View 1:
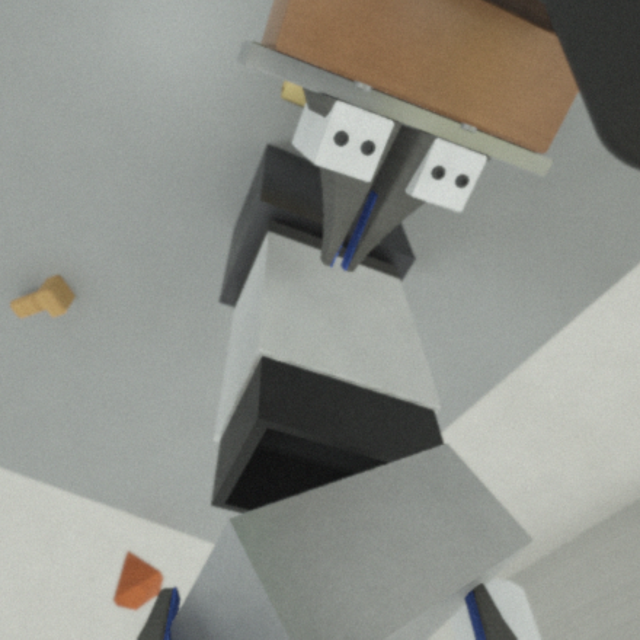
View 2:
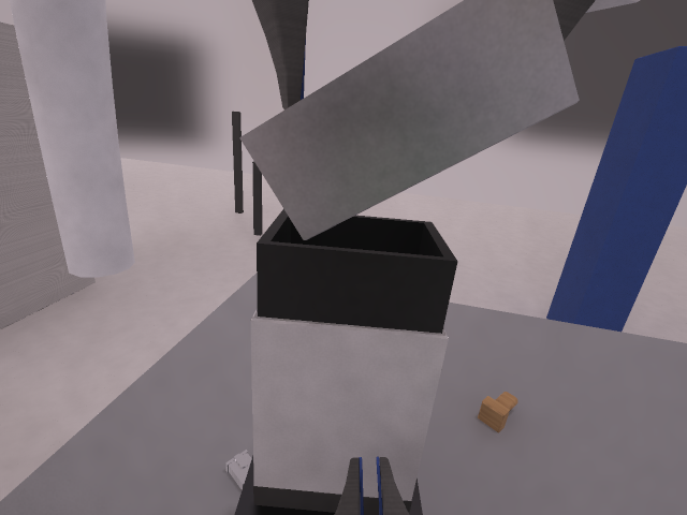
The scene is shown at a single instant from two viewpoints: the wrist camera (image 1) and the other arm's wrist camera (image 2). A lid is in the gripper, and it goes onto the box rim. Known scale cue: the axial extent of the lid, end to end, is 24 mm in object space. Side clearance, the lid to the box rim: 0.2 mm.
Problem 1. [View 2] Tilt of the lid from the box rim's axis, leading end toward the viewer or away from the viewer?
Away

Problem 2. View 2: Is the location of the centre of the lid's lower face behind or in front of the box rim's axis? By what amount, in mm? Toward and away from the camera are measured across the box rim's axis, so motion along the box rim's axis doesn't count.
15.0 mm in front
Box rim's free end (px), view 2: (357,230)

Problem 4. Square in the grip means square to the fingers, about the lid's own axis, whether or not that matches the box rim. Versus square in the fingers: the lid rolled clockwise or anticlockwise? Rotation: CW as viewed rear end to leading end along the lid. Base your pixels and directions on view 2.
Clockwise
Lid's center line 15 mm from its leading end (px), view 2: (388,104)
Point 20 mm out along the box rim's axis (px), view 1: (333,564)
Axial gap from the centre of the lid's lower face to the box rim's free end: 24.7 mm
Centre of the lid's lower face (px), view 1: (314,534)

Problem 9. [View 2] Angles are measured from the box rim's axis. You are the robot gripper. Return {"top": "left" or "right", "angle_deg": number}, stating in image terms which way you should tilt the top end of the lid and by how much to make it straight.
{"top": "right", "angle_deg": 33}

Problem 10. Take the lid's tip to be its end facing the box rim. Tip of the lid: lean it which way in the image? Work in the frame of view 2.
Left
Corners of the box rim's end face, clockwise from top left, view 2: (283,208), (432,221), (457,261), (256,243)
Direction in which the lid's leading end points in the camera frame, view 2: [0.48, 0.81, 0.34]
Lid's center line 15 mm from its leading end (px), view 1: (357,604)
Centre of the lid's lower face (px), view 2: (414,161)
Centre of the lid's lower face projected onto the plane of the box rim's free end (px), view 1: (311,441)
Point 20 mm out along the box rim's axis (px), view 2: (363,167)

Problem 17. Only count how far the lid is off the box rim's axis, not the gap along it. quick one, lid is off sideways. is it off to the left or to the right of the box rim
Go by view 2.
to the right
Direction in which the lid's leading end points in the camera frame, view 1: [-0.51, -0.61, 0.61]
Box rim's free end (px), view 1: (328,491)
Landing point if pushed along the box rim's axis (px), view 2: (400,252)
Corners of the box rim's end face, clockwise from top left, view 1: (257,418), (454,475), (386,550), (210,505)

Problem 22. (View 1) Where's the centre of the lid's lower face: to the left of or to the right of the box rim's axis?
Left
